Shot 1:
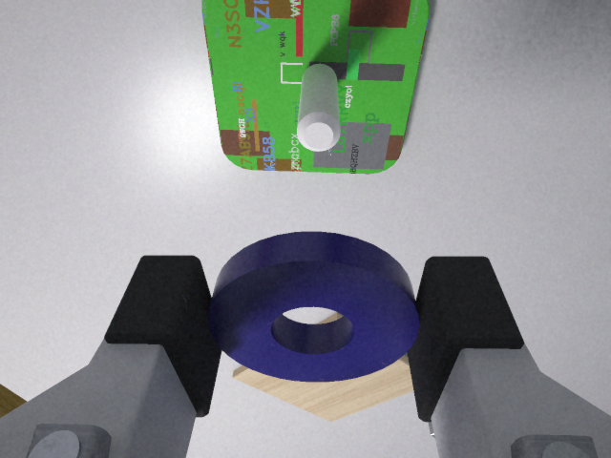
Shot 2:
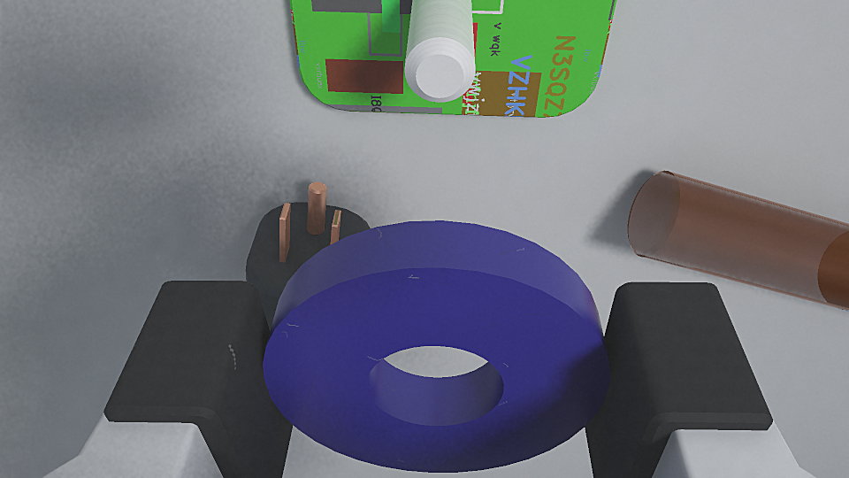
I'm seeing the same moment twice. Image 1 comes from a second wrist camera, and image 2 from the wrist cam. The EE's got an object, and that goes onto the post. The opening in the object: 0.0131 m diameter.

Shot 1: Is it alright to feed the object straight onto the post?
Yes. It's lined up and straight, so push it straight on.
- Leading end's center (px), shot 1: (313, 301)
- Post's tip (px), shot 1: (318, 136)
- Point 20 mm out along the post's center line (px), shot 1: (317, 178)
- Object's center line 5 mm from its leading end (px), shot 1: (312, 327)
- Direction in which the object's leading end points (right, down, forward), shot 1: [0.03, -0.67, 0.74]
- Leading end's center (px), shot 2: (436, 339)
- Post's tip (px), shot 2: (439, 76)
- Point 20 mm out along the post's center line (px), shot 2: (437, 143)
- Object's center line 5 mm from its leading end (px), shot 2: (435, 380)
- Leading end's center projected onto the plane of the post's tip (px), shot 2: (442, 77)
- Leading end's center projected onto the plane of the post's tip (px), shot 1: (316, 135)
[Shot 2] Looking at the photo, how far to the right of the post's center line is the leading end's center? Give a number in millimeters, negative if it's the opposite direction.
0.5
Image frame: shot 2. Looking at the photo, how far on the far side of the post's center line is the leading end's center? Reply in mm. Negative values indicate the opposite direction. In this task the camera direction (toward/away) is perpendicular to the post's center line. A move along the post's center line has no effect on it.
0.0
